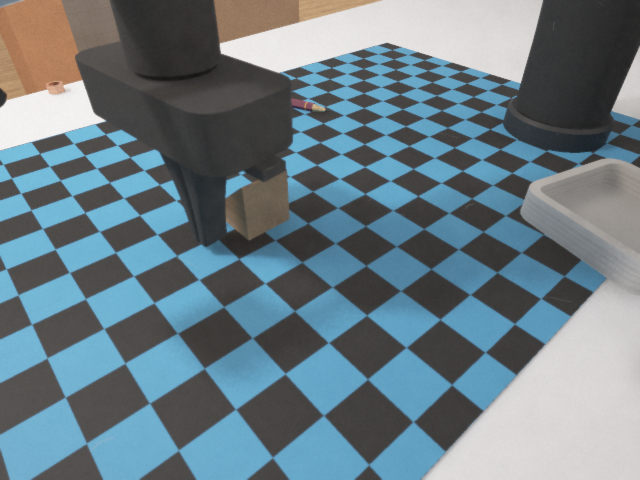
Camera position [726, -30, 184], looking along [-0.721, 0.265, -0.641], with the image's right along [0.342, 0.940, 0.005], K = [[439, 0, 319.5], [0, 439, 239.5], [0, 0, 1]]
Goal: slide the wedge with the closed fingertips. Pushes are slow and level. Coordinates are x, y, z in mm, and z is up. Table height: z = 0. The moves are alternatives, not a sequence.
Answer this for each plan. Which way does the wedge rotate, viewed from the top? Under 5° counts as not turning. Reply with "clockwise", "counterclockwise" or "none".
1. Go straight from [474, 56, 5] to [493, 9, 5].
clockwise
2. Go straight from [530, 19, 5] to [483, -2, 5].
clockwise
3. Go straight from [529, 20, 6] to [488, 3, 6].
clockwise
